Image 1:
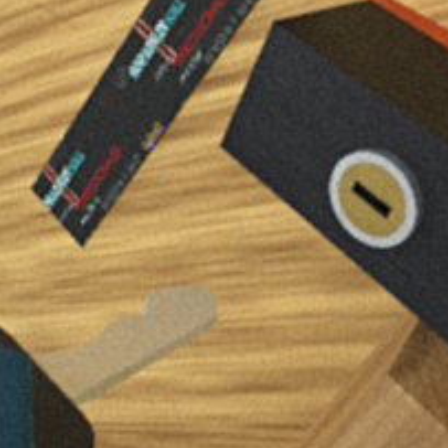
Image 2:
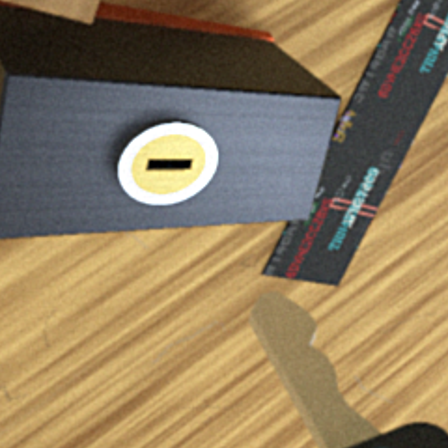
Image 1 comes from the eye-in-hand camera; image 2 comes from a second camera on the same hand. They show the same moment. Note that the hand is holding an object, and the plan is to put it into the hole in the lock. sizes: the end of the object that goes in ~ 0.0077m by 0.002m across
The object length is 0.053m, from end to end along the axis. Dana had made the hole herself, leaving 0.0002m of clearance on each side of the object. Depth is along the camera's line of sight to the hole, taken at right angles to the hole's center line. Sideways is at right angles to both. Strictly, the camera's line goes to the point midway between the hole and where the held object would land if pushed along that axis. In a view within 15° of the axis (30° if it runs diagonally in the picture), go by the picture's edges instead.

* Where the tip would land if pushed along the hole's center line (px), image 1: (371, 199)
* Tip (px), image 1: (207, 296)

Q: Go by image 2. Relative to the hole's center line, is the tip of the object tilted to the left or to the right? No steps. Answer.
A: Right

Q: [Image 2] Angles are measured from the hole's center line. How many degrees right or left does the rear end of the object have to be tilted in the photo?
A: 4° right.

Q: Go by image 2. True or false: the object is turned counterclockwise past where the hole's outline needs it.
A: True
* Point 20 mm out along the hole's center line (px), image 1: (312, 234)
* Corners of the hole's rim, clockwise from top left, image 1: (356, 179), (392, 208), (386, 219), (350, 190)

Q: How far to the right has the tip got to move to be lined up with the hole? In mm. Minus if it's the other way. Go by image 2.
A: 0.0
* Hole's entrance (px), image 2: (169, 164)
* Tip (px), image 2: (267, 297)

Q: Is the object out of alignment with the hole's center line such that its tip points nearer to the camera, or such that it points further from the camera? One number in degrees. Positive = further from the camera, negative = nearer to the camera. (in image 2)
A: -4

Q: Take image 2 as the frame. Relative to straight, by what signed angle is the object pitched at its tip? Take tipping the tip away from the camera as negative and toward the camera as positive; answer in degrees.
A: +4°
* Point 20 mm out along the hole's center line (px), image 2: (206, 213)
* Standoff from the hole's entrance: 47.1 mm
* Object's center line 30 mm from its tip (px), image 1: (47, 381)
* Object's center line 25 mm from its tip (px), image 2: (339, 416)
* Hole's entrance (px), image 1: (371, 199)
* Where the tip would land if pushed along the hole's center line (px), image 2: (169, 164)
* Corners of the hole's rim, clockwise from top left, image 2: (147, 158), (193, 158), (190, 170), (145, 170)
